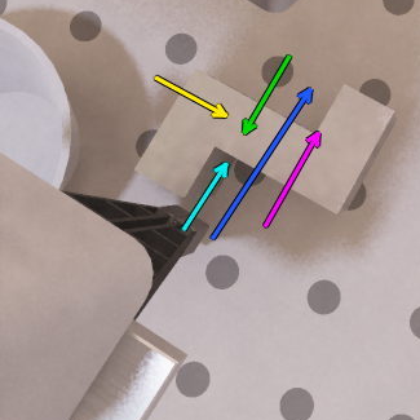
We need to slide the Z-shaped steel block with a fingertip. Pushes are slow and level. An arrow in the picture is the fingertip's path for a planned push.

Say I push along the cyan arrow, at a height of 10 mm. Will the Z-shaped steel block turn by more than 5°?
Yes.
